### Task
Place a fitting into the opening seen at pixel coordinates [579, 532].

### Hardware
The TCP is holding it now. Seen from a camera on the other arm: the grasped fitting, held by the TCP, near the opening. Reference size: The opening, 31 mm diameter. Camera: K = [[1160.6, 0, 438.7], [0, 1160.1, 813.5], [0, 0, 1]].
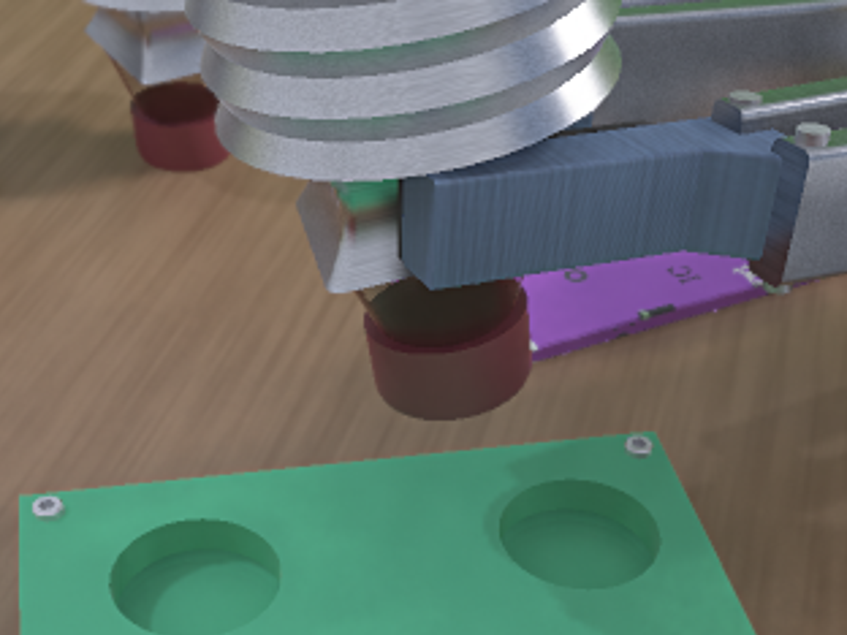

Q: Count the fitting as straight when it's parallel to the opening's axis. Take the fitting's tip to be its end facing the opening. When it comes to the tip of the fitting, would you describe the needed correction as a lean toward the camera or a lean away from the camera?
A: Away
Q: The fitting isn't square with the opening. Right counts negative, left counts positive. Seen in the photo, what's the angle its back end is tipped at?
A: 10°
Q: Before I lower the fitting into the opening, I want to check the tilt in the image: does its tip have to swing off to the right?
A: No
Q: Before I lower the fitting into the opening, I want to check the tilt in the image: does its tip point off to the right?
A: Yes
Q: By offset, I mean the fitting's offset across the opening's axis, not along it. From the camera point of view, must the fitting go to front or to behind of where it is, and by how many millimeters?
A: To front, 2 mm
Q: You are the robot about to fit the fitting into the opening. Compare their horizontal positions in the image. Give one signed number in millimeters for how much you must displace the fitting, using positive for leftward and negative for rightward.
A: -26 mm
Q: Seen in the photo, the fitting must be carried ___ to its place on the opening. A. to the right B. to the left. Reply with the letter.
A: A
